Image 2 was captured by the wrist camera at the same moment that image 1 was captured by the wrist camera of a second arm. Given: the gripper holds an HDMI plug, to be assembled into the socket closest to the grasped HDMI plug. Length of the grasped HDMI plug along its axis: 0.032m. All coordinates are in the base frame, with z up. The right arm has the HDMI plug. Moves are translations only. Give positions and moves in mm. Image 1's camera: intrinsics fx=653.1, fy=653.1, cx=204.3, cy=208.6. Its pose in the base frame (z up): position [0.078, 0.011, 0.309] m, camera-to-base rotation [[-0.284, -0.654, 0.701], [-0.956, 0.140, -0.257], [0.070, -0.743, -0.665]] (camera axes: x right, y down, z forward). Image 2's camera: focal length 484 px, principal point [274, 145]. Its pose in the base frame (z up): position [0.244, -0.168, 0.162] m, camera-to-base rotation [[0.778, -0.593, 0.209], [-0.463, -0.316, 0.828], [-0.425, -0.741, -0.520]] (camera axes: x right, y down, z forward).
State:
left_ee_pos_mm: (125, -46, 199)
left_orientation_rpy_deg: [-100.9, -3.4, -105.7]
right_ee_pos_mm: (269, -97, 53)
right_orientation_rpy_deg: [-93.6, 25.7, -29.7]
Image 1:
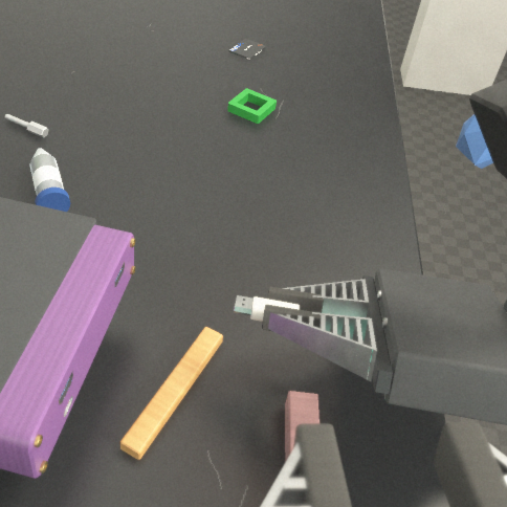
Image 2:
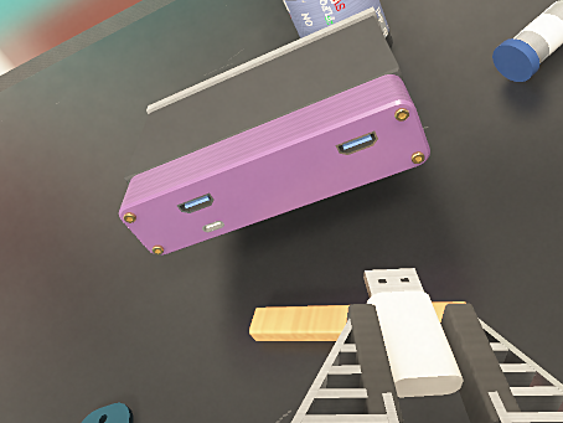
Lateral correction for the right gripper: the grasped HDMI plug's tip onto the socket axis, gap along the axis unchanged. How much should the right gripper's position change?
(1, 0, 1)
